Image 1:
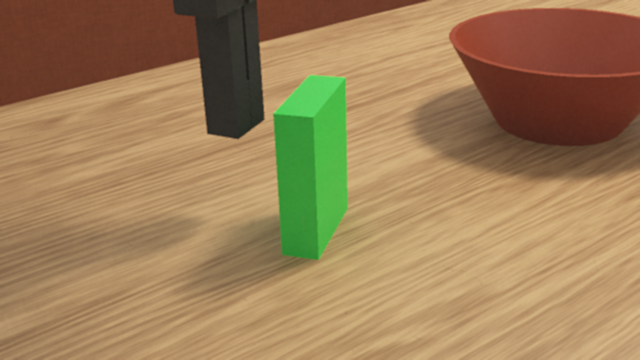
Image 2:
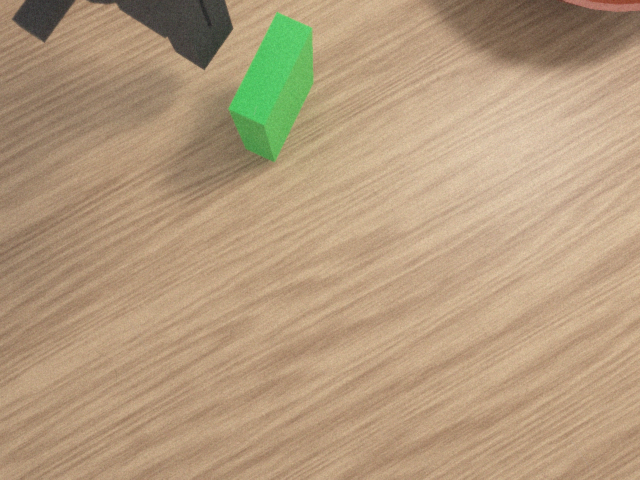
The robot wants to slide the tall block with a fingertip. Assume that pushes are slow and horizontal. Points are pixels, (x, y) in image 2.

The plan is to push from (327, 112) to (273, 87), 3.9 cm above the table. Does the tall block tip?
Yes.

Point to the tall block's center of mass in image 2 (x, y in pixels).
(275, 94)
